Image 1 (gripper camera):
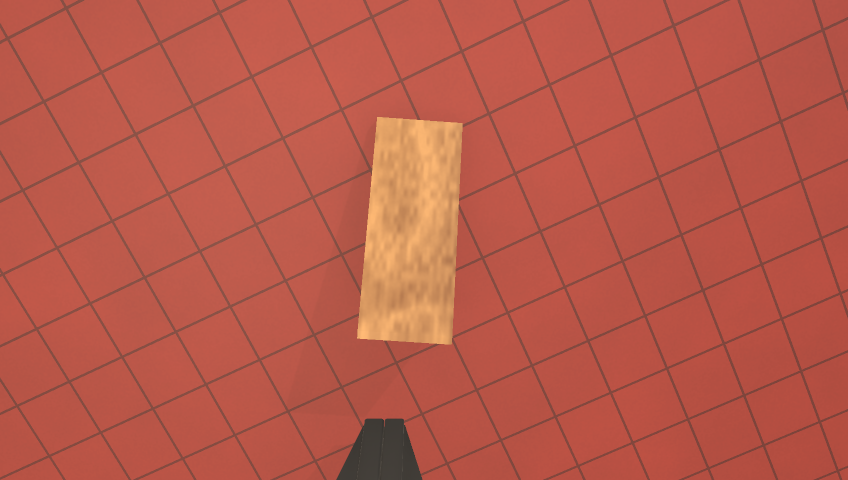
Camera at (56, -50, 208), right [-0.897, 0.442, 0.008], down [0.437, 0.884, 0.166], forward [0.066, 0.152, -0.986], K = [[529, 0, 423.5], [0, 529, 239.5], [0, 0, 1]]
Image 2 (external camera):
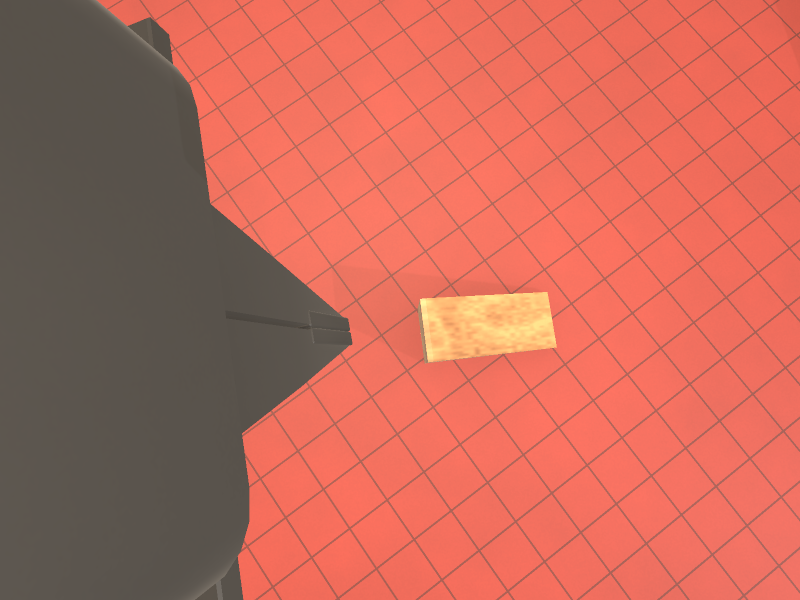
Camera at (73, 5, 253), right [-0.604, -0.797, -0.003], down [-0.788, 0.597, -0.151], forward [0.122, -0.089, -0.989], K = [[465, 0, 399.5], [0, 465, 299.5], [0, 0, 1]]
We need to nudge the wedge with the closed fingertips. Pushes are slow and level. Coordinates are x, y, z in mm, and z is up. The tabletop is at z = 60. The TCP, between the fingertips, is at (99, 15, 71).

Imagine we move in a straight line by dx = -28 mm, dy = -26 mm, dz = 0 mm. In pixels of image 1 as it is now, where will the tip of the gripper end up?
(432, 304)

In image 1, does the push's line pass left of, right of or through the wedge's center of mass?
Right of it

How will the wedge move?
It slides, and turns counterclockwise by about 10° (seen from above).

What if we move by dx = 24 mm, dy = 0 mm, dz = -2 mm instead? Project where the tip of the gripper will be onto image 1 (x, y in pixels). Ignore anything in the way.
(309, 461)
